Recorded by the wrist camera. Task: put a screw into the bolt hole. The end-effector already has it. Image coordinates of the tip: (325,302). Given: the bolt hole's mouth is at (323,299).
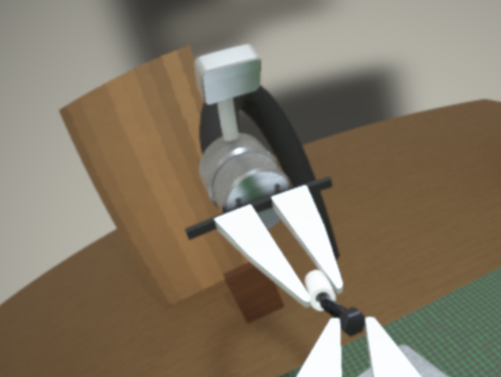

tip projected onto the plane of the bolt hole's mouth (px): (322,295)
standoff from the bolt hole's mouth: 9.9 mm
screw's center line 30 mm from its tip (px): (352,322)
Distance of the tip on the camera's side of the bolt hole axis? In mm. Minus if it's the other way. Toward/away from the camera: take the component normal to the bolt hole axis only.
2.2
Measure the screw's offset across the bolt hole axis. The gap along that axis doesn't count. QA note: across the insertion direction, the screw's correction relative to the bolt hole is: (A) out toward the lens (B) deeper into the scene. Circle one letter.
B
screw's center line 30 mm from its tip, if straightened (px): (335,328)
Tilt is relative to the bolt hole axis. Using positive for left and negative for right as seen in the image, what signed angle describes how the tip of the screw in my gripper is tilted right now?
18°
